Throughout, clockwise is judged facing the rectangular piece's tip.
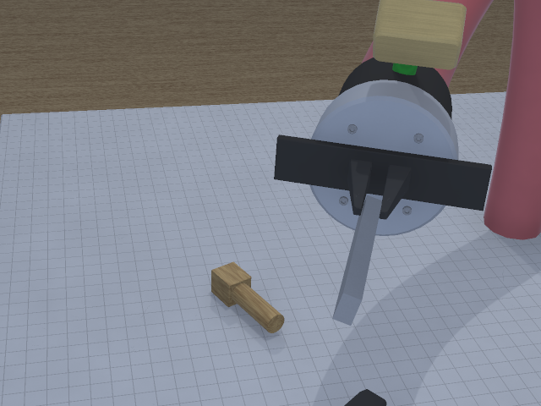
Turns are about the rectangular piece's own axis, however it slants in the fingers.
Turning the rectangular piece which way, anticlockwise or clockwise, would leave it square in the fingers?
anticlockwise

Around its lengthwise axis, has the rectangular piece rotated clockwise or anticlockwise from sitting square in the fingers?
clockwise
